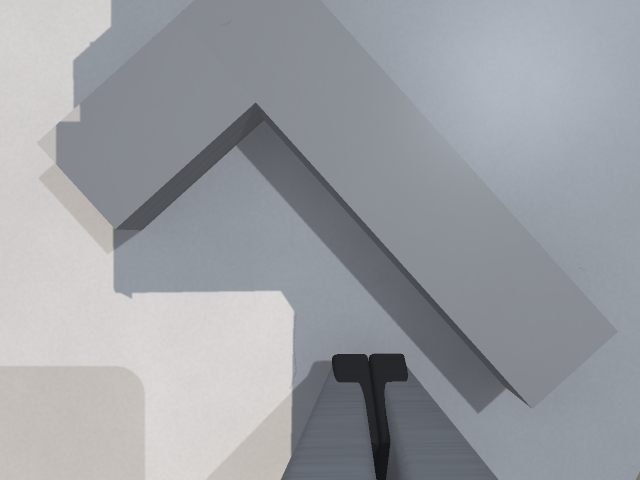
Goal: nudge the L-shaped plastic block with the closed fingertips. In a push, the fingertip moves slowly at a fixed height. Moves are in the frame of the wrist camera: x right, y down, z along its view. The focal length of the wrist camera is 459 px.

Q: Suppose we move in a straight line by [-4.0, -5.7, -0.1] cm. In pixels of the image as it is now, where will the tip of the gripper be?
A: [177, 102]

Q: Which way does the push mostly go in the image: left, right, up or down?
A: up

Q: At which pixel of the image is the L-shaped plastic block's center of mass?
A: [331, 166]

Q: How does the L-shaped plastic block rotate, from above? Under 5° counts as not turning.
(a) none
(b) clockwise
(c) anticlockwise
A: b
